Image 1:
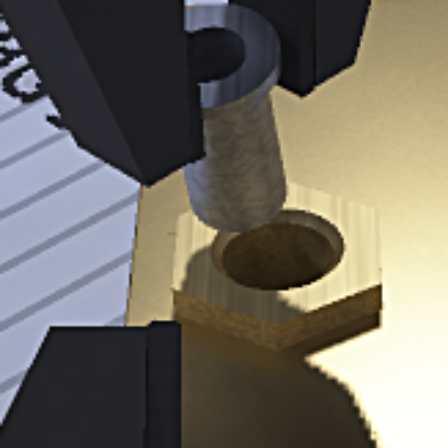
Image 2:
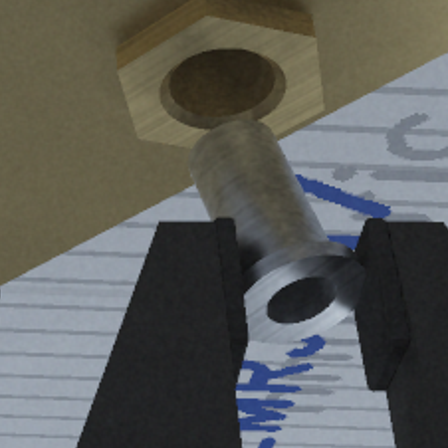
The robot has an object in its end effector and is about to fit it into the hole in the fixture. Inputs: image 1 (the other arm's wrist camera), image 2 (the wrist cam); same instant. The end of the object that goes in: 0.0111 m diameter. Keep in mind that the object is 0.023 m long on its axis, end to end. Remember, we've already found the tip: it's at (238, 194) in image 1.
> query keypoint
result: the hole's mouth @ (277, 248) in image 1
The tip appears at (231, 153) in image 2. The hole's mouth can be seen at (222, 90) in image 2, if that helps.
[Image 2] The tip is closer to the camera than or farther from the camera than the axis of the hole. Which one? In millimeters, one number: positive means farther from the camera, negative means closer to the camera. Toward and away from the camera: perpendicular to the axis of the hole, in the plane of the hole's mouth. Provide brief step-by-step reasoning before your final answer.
Image 2: tip at (231, 153), hole at (222, 90)
Image 1: tip at (238, 194), hole at (277, 248)
Let g be the gap along the axis, d the offset away from image 2's camera, and s the offset to the right in image 2
s ≈ 0.2 mm
In image 2 it looks 7.7 mm out along the axis: 0.77 g + 0.64 d = 7.7
In image 1 it looks -4.0 mm across the axis (right is positive): -0.81 d - 0.59 s = -4.0
Solving: g = 6.0 mm, d = 4.8 mm
=> 4.8
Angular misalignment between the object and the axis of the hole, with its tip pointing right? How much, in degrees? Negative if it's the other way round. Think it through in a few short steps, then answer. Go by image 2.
Tip at (231, 153)
20 mm back along its center line: (291, 279)
If it were straight, that would be at (249, 295)
The difference has a component of 44.0 px right
At about 9.19 px/mm, that's 44.0 / 9.19 = 4.8 mm
Its tail end leans asin(4.8 / 20) = 14° that way, so its tip points left
=> -14
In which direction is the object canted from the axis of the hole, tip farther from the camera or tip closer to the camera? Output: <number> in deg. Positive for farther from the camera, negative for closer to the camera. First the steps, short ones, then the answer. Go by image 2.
If it were straight, the object would be seen about 53° from end-on
It's seen about 50° from end-on
Its tail end leans 53 - 50 = 3° closer to the camera, so its tip points farther from the camera
=> 3
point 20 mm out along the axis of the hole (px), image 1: (268, 101)
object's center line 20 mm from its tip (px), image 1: (213, 73)
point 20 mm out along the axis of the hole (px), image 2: (239, 227)
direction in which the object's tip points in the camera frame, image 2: [-0.21, -0.68, 0.70]
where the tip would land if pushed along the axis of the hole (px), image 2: (226, 115)
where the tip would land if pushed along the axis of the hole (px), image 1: (241, 235)
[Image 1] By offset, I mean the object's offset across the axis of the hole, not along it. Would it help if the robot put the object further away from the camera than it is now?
No
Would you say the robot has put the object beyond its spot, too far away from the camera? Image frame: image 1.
Yes
